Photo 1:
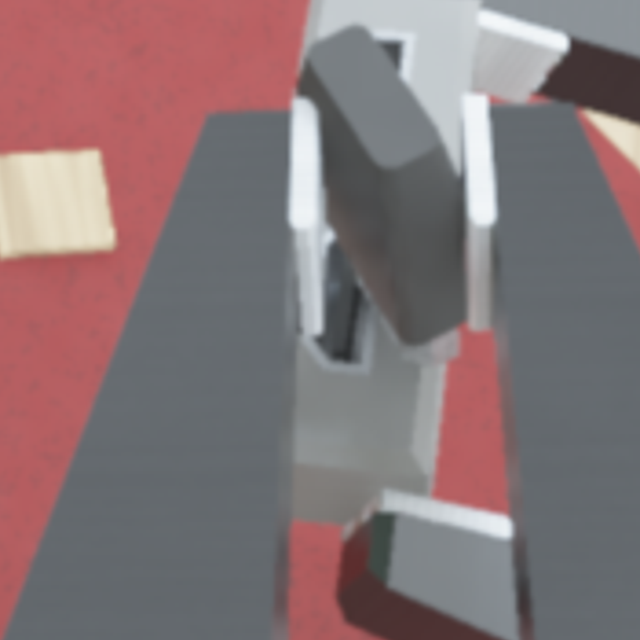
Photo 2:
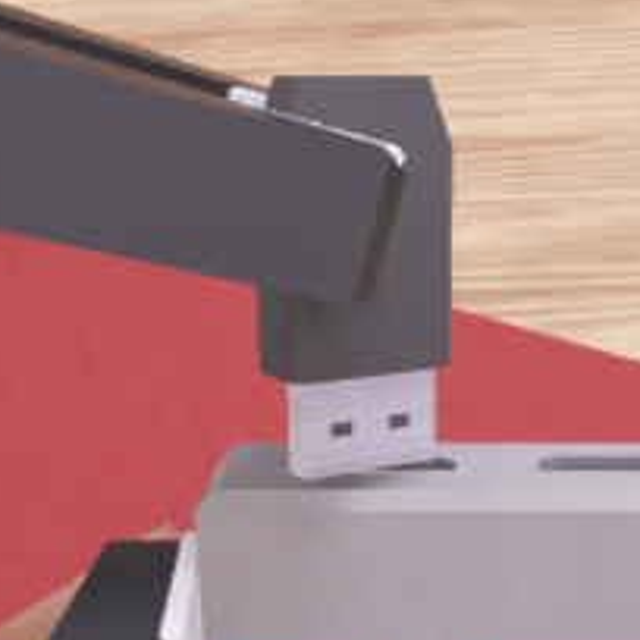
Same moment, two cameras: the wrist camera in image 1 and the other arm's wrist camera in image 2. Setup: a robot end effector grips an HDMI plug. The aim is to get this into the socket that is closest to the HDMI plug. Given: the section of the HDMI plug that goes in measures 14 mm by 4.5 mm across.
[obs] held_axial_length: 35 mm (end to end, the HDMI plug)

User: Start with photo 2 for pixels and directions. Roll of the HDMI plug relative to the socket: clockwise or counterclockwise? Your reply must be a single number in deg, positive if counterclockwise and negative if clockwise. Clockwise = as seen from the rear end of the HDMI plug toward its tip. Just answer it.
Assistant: 36
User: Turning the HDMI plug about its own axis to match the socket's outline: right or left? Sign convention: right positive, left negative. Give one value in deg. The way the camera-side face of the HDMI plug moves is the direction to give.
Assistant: -36
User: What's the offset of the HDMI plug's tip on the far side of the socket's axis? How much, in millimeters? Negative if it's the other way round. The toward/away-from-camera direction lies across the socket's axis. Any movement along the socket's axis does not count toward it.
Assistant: -5.4
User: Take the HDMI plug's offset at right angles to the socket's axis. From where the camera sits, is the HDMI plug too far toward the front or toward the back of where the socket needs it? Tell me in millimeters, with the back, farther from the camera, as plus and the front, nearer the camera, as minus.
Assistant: -5.4 mm
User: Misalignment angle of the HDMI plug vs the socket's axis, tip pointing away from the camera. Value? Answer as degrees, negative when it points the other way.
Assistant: -3
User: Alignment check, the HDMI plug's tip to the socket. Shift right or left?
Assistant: right
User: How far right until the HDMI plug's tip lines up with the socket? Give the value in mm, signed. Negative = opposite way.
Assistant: 2.2
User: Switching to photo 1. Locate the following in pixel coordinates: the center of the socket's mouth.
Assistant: [344, 292]
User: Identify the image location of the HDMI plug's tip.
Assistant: [401, 307]
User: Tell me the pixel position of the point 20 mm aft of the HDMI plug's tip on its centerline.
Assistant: [386, 194]
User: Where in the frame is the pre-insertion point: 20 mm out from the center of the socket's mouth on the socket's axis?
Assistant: [336, 183]
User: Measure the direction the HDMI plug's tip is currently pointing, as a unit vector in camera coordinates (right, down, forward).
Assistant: [0.08, 0.59, 0.80]
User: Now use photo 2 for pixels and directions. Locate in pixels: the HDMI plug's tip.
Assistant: [358, 465]
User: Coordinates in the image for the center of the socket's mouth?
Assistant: [381, 463]
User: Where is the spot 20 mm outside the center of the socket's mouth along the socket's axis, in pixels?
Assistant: [376, 257]
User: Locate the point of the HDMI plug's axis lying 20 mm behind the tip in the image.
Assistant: [355, 248]
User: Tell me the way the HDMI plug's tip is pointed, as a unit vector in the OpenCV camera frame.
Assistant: [-0.01, 0.96, 0.29]
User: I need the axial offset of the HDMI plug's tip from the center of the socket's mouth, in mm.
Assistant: 1.6
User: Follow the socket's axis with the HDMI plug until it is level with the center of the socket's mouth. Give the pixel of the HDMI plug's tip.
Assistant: [359, 481]
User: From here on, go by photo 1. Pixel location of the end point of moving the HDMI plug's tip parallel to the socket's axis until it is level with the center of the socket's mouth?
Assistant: [401, 315]
